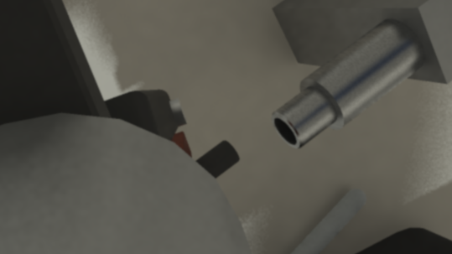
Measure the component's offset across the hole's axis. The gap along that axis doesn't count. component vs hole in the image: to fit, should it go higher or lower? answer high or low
low

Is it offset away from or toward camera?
Away
